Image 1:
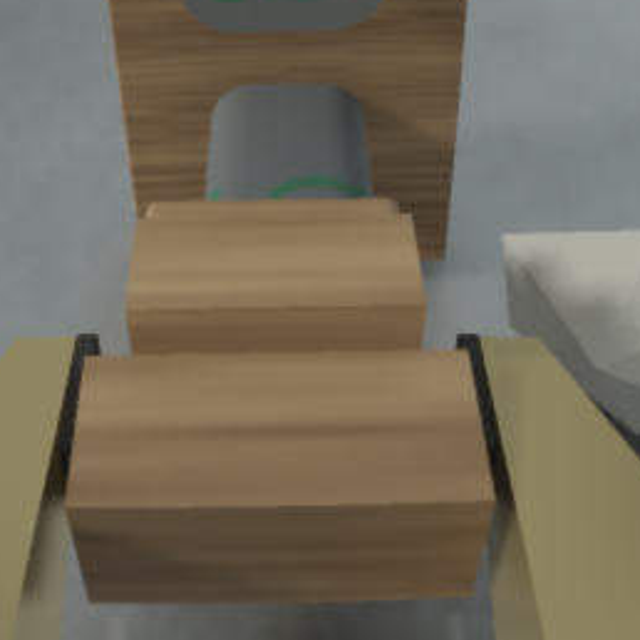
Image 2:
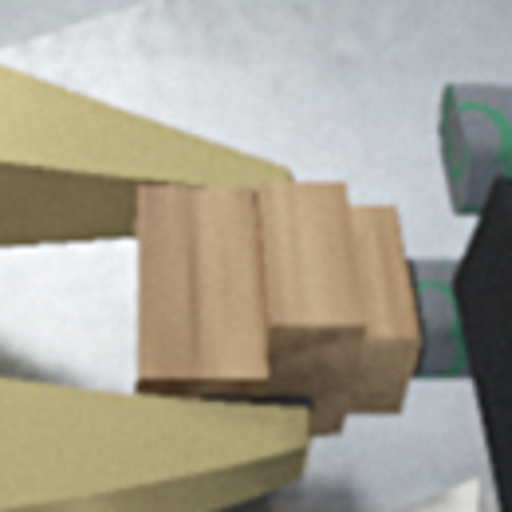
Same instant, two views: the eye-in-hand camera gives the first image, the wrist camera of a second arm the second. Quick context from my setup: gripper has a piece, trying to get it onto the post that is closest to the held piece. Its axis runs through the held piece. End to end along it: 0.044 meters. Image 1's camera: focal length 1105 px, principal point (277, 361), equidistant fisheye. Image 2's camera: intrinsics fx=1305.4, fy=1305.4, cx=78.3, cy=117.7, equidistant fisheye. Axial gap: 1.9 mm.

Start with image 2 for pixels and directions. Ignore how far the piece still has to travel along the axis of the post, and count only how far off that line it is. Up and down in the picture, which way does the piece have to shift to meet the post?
Down
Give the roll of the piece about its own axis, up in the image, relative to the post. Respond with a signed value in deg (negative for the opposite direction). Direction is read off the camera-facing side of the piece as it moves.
-1.3
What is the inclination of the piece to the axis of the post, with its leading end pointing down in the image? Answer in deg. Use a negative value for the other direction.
-0.9
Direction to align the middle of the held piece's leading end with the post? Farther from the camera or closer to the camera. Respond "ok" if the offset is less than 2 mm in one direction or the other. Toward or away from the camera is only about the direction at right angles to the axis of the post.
ok
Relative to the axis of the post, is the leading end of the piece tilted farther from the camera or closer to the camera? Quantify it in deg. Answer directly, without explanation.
farther, 0.7°
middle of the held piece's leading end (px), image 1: (273, 263)
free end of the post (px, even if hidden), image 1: (289, 252)
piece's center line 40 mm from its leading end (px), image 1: (279, 527)
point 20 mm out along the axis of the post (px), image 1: (291, 368)
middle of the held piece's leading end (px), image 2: (399, 309)
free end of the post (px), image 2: (412, 318)
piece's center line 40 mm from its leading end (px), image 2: (157, 309)
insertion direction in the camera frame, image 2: [1.00, 0.02, -0.06]
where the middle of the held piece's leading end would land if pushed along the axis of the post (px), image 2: (410, 309)
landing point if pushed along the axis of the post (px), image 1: (273, 253)
